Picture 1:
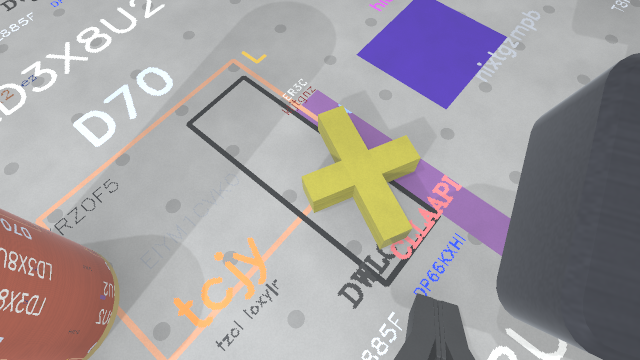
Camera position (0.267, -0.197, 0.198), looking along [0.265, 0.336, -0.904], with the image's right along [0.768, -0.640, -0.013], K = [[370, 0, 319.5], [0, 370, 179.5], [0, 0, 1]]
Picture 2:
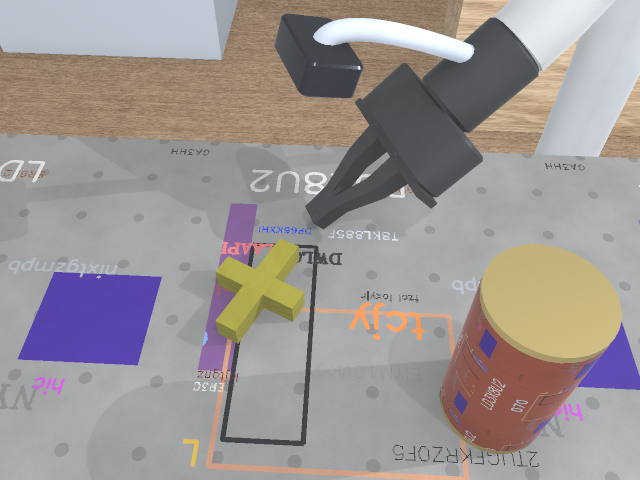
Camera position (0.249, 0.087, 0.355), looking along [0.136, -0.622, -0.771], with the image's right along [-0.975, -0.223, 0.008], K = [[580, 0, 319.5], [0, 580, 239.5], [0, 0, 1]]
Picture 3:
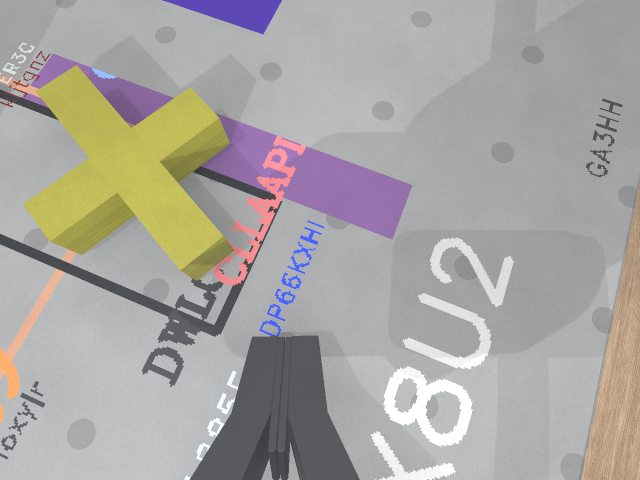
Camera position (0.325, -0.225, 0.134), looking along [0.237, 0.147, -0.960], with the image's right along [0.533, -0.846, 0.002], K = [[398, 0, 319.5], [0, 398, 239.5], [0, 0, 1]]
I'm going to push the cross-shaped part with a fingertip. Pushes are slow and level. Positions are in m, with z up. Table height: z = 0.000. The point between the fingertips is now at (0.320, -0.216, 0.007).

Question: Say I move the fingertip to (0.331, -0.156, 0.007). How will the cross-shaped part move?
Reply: It slides, and turns clockwise by about 15° (seen from above).
